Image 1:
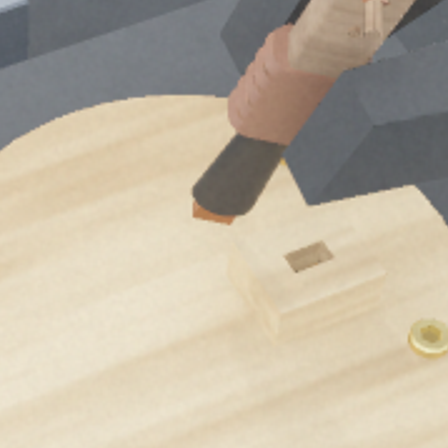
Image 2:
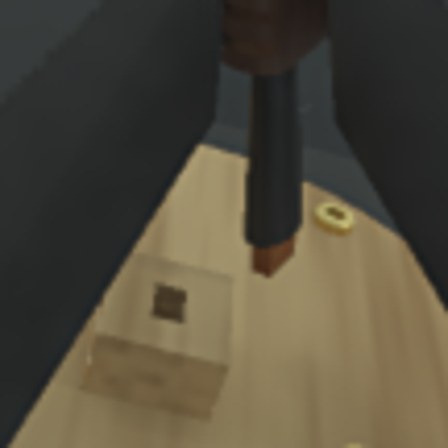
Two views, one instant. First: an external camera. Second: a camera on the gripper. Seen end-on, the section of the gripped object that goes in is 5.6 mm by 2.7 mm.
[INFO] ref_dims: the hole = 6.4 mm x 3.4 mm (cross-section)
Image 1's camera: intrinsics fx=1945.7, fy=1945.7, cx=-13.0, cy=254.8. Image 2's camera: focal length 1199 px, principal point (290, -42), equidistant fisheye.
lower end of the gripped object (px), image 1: (211, 213)
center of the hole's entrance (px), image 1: (308, 256)
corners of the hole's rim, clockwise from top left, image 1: (282, 255), (322, 240), (335, 258), (295, 273)
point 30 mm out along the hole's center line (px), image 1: (340, 111)
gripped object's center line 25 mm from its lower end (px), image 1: (271, 128)
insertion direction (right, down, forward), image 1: [0.00, 0.61, 0.79]
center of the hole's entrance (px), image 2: (169, 303)
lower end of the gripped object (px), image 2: (272, 262)
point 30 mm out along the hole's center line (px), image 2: (249, 54)
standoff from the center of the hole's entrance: 2.3 mm
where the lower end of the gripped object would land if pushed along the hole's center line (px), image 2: (267, 278)
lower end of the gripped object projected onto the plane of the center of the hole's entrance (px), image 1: (209, 223)

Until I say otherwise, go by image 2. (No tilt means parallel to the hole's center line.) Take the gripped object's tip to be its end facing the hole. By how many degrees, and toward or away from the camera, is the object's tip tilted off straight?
8 degrees, away from the camera.

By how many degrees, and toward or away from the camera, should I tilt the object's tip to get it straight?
8 degrees, toward the camera.

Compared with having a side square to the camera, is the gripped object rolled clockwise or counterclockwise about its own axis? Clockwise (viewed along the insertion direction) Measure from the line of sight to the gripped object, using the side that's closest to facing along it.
clockwise

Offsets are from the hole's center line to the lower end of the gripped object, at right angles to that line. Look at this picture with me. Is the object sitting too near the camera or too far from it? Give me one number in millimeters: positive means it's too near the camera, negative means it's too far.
-11.1 mm

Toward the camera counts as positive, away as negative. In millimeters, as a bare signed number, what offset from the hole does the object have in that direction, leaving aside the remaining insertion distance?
-11.1

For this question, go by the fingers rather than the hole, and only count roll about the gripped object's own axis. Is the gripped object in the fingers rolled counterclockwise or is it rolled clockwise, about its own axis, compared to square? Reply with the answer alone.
clockwise

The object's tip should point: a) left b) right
a

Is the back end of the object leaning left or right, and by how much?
Left, 15°

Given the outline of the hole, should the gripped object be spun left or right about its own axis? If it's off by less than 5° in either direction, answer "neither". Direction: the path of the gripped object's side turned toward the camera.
right

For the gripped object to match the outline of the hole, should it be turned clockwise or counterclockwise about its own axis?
counterclockwise

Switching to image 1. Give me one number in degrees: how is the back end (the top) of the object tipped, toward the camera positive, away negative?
+10°

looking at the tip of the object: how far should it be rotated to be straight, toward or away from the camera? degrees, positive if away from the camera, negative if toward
-10°
